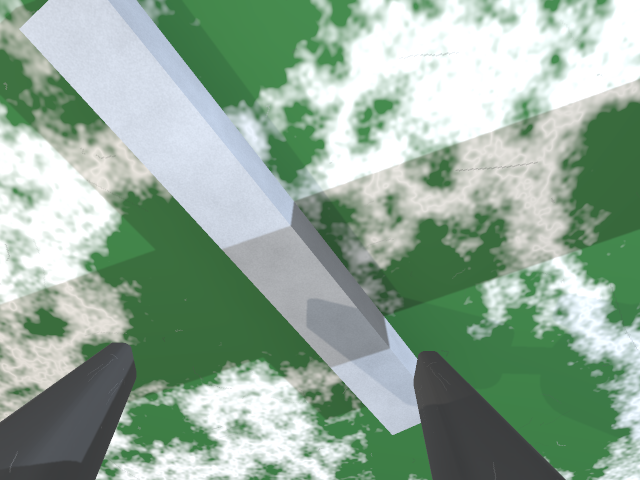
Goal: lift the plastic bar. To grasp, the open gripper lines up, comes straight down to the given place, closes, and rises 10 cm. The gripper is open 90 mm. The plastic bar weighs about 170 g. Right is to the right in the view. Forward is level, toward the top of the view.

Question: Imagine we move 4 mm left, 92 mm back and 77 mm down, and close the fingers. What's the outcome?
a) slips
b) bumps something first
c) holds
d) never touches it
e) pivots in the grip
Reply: b

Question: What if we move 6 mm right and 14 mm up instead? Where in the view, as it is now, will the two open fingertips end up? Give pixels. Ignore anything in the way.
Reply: (136, 393) and (444, 401)

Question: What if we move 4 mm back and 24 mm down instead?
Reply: (159, 322) and (403, 328)

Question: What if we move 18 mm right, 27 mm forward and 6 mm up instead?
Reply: (170, 303) and (492, 312)

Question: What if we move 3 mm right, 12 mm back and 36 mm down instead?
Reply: (179, 317) and (402, 324)

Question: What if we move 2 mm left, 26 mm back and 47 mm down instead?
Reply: (179, 326) and (385, 332)
